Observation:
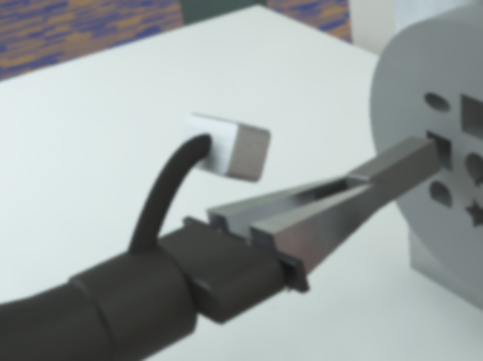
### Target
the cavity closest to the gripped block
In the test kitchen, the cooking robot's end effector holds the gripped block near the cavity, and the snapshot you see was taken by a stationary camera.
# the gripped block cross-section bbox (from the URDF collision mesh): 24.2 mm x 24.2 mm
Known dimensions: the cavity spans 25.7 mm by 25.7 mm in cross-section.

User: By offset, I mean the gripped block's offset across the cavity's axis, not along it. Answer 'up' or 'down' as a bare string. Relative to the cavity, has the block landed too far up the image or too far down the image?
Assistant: up
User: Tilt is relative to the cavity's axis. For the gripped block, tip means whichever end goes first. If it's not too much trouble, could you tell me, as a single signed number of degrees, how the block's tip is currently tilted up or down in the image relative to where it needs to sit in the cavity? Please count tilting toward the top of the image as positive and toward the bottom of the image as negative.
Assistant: +3°
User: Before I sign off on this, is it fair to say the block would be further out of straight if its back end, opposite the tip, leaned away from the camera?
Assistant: No
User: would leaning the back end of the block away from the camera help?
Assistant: yes
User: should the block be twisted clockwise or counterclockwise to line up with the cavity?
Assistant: clockwise
